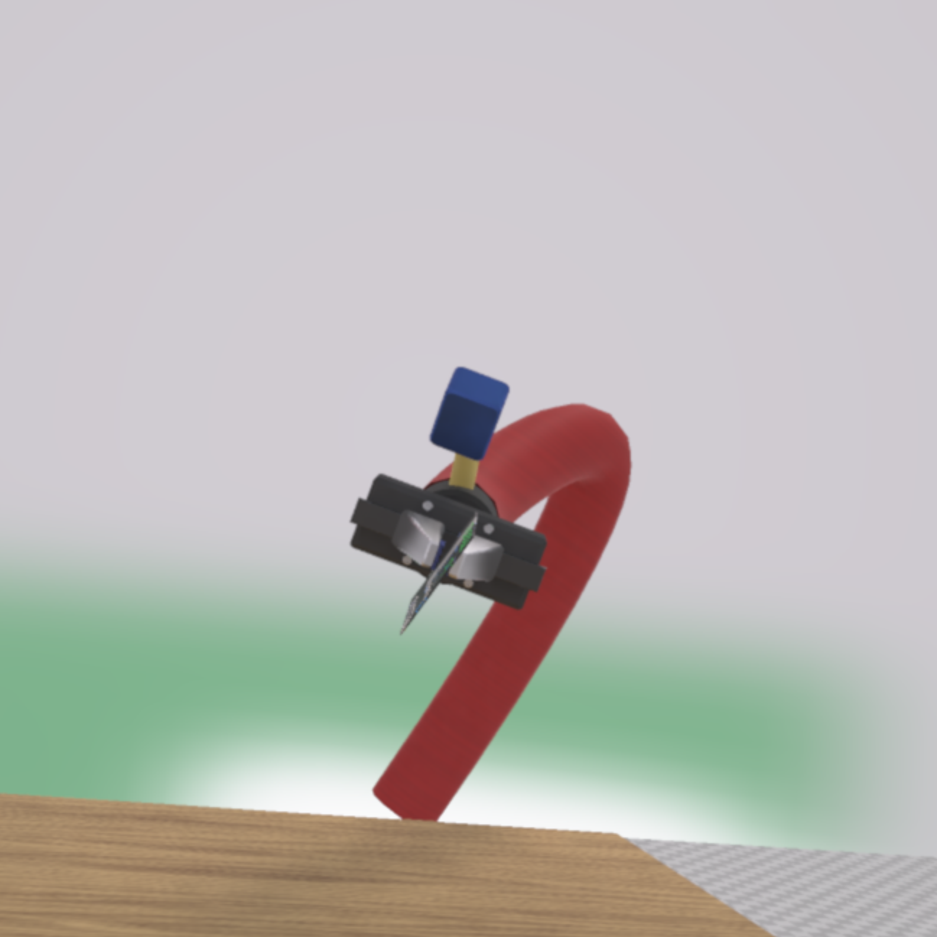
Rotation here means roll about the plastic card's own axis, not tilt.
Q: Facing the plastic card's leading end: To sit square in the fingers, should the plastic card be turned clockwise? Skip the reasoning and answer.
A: No
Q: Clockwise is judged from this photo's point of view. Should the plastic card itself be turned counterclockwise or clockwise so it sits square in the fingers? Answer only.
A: Counterclockwise
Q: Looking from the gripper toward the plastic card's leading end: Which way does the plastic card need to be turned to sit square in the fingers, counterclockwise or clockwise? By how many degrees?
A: Clockwise, 16°
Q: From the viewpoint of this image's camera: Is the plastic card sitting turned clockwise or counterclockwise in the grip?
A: Clockwise
